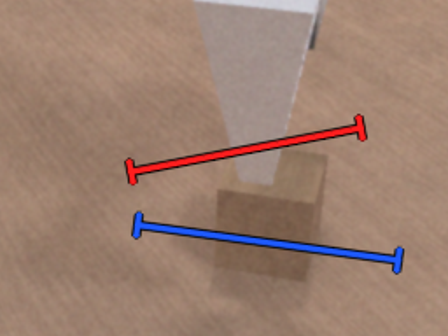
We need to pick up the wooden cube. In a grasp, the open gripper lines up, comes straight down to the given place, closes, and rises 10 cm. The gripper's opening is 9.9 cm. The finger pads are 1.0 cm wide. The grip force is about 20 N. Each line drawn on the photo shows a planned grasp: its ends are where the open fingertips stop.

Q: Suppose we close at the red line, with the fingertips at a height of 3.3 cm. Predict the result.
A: It slips out as the fingers close.
